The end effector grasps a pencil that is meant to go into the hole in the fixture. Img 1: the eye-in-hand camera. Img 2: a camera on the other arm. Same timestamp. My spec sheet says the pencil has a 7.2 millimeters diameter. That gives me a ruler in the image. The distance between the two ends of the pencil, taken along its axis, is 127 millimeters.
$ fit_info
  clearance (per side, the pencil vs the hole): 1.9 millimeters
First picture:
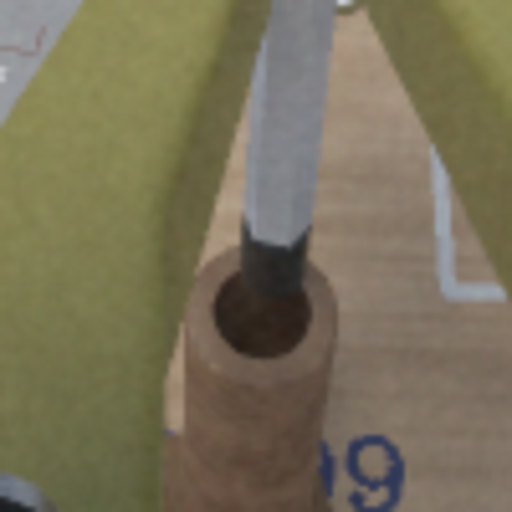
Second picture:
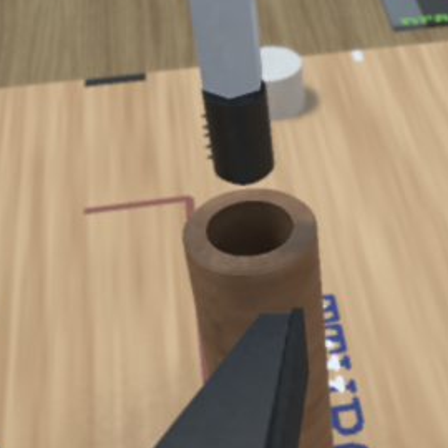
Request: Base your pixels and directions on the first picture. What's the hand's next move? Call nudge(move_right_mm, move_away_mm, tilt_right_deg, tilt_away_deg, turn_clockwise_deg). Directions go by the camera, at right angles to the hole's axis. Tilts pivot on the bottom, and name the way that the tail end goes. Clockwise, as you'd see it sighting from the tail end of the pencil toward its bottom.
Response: nudge(-0.7, -0.4, 0, 0, 0)
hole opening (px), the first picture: (262, 311)
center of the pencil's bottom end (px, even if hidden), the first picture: (272, 271)
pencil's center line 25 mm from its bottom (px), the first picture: (282, 157)
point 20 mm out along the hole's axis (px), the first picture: (269, 227)
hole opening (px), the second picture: (249, 227)
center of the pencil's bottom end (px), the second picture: (245, 172)
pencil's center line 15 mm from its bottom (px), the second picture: (230, 62)
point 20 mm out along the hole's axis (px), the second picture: (231, 92)
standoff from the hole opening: 9.2 mm
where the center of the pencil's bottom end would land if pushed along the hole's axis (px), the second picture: (252, 231)
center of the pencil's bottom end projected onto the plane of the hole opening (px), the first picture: (269, 309)
